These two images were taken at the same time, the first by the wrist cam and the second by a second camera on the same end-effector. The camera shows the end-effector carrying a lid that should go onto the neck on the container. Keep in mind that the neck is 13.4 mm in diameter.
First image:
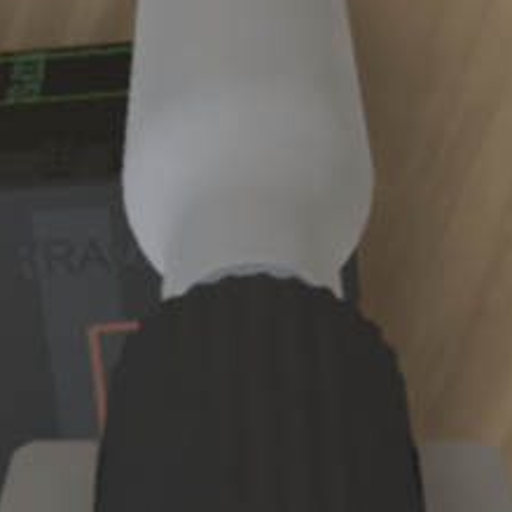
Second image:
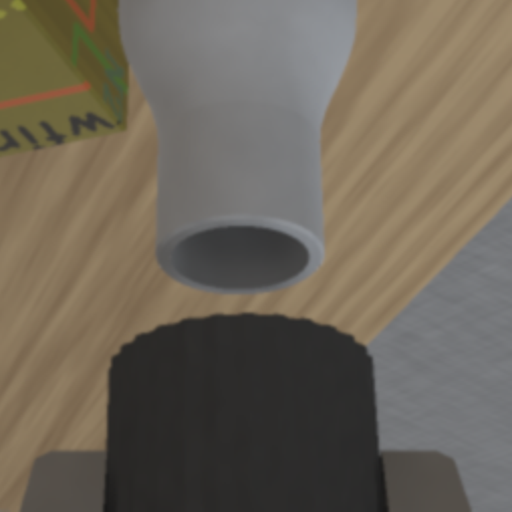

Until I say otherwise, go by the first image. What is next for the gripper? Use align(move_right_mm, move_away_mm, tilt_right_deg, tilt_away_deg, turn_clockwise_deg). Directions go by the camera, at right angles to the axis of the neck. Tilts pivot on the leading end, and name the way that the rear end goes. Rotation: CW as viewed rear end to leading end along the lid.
align(0.0, 0.9, 1, 0, 0)
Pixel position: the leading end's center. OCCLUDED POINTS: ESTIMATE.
[256, 402]
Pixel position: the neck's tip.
[253, 340]
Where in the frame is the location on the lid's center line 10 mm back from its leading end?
[258, 496]
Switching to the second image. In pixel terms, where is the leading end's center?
[241, 369]
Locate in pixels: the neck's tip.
[240, 258]
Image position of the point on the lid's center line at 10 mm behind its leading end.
[243, 499]
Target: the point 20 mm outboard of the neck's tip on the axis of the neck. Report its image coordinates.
[242, 509]
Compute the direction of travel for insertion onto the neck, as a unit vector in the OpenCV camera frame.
[-0.01, -0.80, 0.60]
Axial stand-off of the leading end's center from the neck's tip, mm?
9 mm
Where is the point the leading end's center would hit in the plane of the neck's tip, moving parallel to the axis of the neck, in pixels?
[240, 264]
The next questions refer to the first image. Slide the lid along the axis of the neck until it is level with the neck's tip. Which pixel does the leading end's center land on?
[253, 328]
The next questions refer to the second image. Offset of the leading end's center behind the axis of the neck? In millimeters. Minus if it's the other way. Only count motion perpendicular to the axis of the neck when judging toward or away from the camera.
1
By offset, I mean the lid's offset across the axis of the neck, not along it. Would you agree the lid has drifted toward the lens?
No
